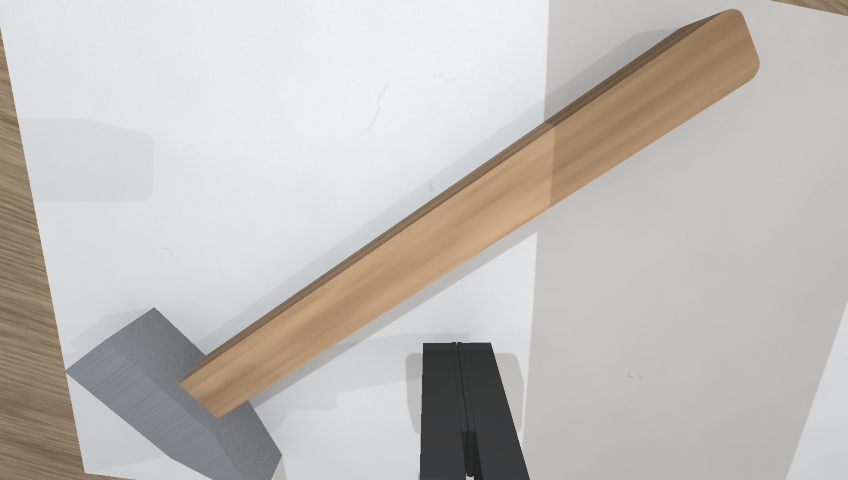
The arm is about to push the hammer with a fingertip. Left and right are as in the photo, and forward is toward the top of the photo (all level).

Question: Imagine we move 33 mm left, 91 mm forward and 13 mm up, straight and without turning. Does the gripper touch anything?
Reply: Yes.

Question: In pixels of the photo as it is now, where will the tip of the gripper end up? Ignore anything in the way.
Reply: (352, 118)

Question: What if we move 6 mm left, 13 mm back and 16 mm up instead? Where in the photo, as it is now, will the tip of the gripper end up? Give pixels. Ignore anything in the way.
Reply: (443, 418)

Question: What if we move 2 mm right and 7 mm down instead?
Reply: (460, 349)

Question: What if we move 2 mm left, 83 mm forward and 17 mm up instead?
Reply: (462, 148)
